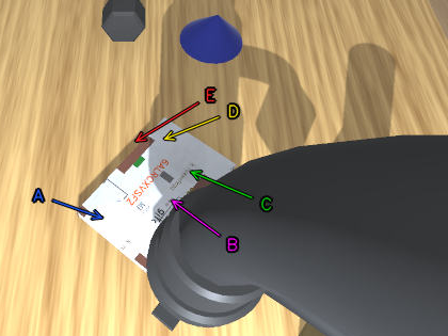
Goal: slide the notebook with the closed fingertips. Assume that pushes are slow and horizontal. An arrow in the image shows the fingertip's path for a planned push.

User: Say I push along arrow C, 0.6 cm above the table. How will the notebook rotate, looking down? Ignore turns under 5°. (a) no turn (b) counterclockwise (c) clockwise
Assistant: b

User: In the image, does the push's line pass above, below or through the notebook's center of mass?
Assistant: Above it

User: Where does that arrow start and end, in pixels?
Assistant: From (252, 197) to (191, 172)
